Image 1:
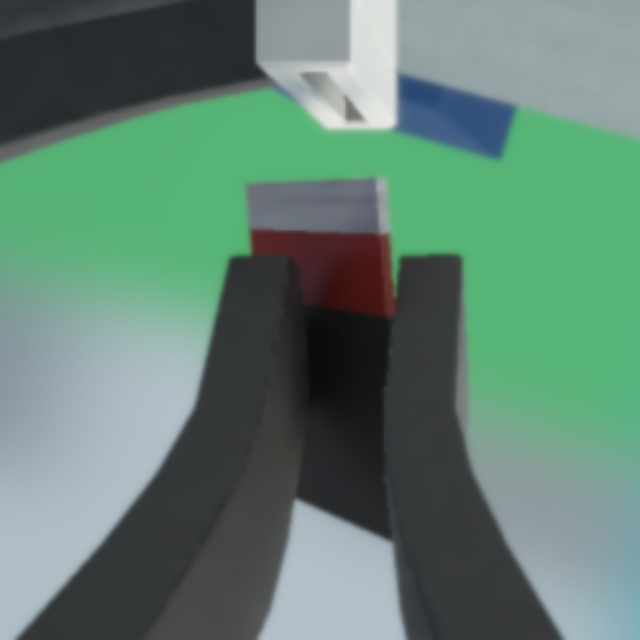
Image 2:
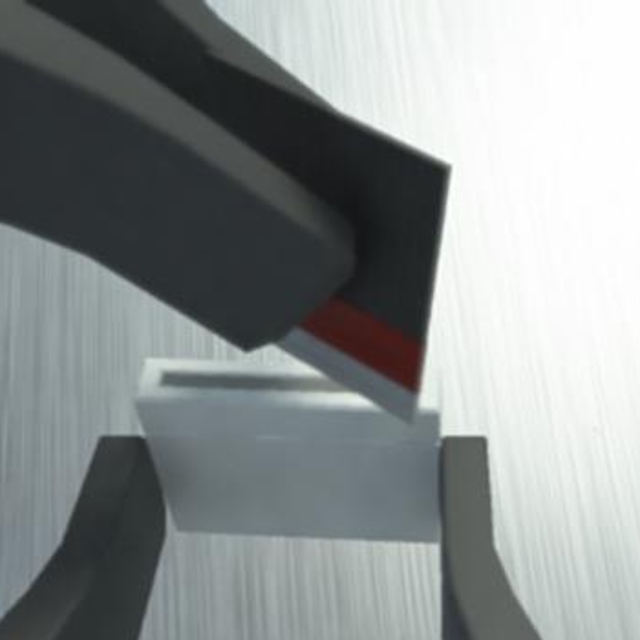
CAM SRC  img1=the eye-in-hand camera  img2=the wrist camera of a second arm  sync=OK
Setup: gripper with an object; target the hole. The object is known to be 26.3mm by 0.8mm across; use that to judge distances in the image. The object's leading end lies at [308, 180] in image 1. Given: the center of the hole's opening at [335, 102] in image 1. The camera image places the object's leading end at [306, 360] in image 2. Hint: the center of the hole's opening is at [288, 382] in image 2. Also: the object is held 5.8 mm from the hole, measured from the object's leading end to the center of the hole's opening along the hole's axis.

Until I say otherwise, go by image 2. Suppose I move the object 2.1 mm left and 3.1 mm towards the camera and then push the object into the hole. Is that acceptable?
Not yet. That move goes the wrong way. Tilt the object's tail end 7° left, pivoting on its leading end. Twist it 32° counterclockwise, as seen from its tail end. Shift the object 2.1 mm left and 3.1 mm away from the camera. Then slide it straight in.
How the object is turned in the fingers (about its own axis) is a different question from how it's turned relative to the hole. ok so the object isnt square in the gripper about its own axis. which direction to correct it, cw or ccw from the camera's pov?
ccw
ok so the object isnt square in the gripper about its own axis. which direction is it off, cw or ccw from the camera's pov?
cw
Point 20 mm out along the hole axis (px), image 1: [336, 359]
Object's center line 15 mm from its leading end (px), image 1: [323, 366]
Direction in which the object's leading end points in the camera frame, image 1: [-0.07, -0.99, -0.12]
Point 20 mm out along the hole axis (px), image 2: [263, 226]
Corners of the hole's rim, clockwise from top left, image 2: [161, 370], [420, 380], [419, 394], [157, 384]
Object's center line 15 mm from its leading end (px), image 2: [310, 233]
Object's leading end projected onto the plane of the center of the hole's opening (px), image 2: [311, 401]
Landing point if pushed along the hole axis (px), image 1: [308, 107]
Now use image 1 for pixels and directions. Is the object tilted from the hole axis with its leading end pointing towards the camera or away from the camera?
Towards
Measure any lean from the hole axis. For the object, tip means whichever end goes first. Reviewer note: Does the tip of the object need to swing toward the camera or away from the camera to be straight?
The tip needs to swing 6° away from the camera.
